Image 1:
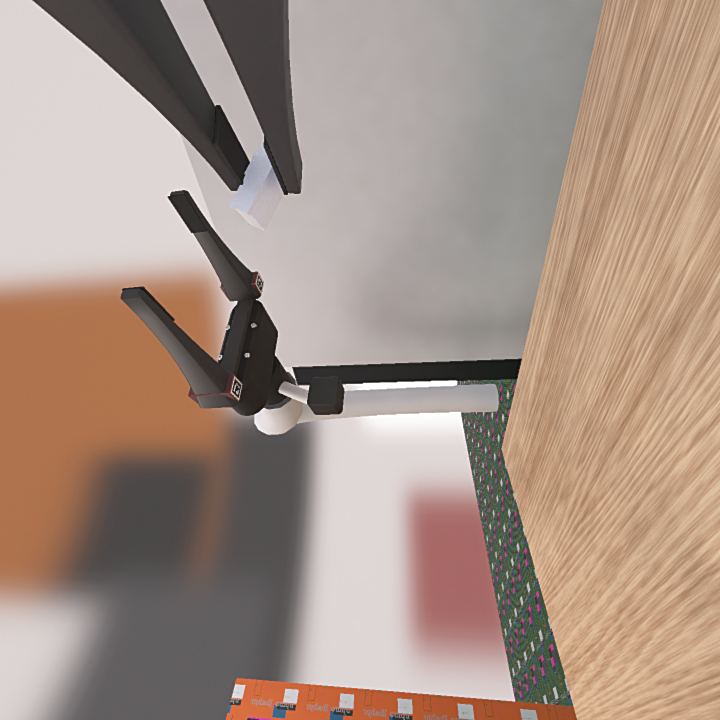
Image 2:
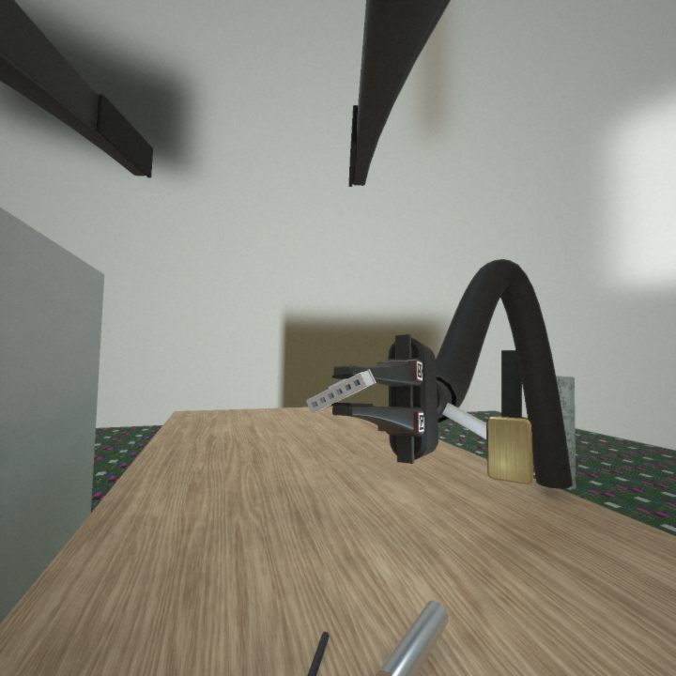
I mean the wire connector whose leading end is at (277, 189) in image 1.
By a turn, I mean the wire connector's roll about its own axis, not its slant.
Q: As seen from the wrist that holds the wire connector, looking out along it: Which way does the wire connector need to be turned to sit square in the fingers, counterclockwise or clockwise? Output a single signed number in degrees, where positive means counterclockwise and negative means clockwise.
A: 24
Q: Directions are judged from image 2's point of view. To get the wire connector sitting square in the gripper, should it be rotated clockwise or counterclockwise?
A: clockwise
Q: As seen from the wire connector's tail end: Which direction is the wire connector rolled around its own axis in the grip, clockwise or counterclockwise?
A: clockwise
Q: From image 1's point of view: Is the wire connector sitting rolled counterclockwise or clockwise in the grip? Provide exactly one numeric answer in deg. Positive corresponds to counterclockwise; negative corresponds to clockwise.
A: -24
